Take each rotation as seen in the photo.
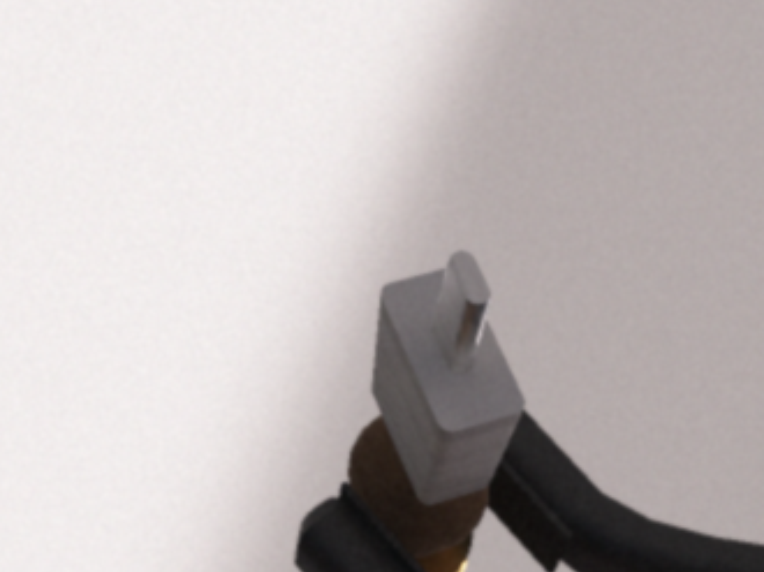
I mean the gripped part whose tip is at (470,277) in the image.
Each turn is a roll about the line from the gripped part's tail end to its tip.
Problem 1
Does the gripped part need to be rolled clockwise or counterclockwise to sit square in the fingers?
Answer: Counterclockwise
